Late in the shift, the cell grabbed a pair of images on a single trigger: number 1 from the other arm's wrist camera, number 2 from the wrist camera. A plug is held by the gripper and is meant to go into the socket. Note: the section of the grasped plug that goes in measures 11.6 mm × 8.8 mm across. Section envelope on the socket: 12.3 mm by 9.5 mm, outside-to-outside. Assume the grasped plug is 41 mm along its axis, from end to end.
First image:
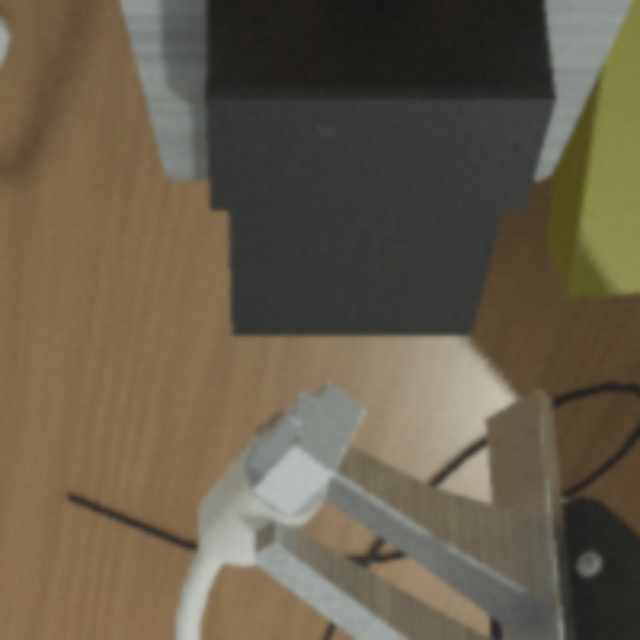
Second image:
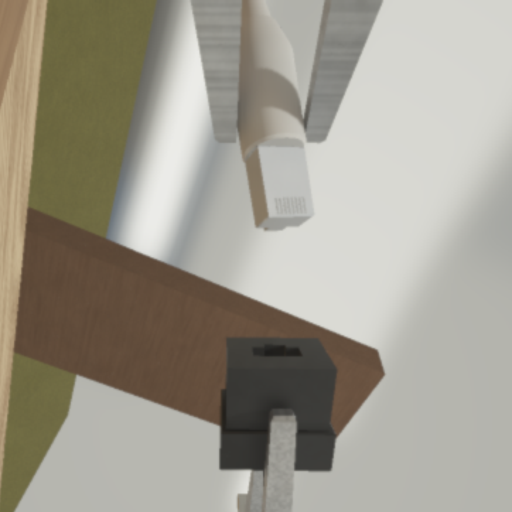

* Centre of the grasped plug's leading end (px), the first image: (331, 427)
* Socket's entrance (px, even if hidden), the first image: (348, 240)
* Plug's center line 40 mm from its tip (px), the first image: (227, 534)
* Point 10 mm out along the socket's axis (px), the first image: (341, 312)
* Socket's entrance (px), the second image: (276, 351)
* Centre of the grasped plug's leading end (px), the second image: (284, 222)
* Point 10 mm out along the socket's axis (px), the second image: (279, 312)
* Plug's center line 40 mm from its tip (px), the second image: (255, 36)
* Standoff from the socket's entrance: 30 mm
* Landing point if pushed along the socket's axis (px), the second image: (276, 351)
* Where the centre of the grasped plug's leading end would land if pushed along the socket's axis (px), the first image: (350, 239)

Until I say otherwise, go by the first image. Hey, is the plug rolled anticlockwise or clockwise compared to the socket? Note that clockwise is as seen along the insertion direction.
Anticlockwise

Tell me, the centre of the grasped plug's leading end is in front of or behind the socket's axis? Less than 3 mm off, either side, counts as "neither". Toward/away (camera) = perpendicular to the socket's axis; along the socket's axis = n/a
neither

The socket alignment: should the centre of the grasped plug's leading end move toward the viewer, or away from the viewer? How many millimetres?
0 mm

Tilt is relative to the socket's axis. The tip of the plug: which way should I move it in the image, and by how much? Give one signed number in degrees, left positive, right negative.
23°

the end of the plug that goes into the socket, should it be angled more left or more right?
left

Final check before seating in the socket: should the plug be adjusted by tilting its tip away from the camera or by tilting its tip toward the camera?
It should be adjusted by tilting its tip 9° away from the camera.

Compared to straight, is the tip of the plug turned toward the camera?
Yes

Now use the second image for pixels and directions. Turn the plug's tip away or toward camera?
away

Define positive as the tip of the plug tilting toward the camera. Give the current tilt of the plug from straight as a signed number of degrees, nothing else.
21
